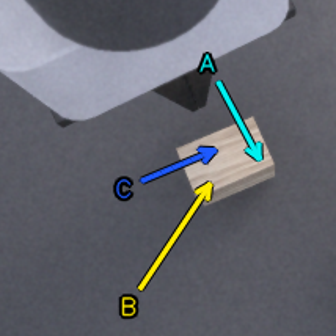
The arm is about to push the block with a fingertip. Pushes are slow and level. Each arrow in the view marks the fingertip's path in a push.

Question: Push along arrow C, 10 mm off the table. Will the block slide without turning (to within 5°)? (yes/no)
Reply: no

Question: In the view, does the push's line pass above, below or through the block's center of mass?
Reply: Above it

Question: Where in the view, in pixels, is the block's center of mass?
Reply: (228, 163)

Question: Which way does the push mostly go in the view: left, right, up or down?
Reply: right

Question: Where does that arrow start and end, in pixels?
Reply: From (142, 180) to (213, 150)
